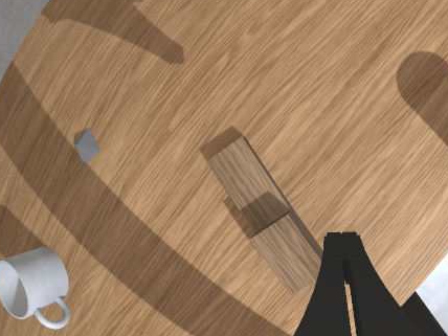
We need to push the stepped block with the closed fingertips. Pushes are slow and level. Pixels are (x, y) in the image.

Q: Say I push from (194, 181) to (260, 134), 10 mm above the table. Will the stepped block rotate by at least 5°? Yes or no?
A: Yes

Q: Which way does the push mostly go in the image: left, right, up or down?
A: right
